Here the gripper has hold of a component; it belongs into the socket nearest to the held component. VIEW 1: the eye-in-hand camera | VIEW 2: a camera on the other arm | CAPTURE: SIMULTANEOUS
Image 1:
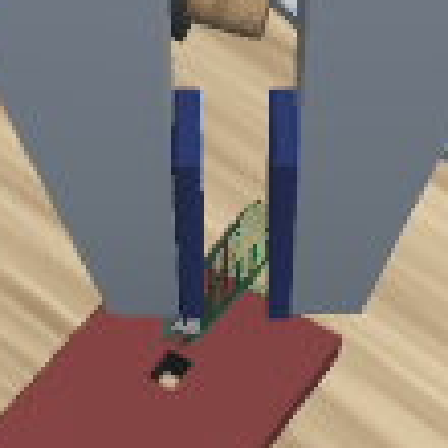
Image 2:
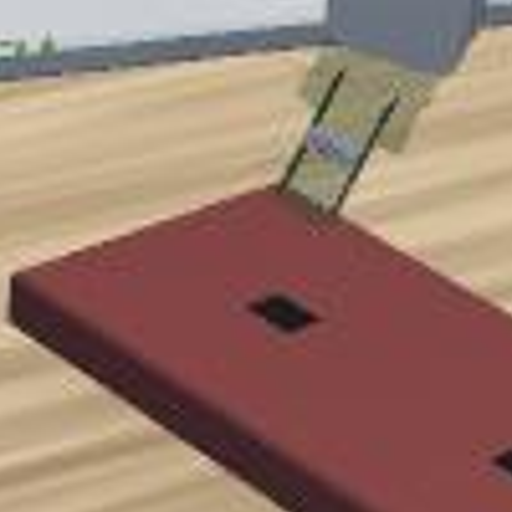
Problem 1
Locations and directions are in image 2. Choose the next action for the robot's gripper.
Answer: Swing the component's upper end 22 deg left and 7 deg towards the camera, pivoting on its tip. Roll it 26 deg clockwise, as seen from its upper end. Move the component 1 mm left and 1 mm away from the camera. Then slide it straight in.
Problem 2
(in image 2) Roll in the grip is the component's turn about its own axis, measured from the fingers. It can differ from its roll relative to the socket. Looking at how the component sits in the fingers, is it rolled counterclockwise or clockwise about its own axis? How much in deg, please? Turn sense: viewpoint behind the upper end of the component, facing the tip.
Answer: Clockwise, 10 deg
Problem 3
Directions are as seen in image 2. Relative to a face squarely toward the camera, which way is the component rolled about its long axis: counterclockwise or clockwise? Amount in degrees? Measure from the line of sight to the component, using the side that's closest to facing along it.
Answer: Hard to tell from this view: probably between 44 deg clockwise and 3 deg clockwise. I'd look again from closer, or from another side.
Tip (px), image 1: (173, 329)
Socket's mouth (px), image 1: (170, 369)
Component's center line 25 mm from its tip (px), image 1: (243, 251)
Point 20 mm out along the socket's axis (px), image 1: (184, 254)
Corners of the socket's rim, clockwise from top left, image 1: (169, 349), (194, 362), (171, 389), (146, 376)
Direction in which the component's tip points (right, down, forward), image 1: [-0.29, 0.29, 0.91]
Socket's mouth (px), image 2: (282, 313)
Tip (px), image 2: (302, 212)
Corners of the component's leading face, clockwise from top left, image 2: (270, 200), (283, 193), (333, 223), (321, 231)
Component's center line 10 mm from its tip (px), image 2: (365, 90)
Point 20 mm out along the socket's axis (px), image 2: (300, 59)
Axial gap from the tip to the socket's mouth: 9 mm
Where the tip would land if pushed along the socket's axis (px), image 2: (294, 318)
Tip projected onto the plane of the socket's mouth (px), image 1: (167, 376)
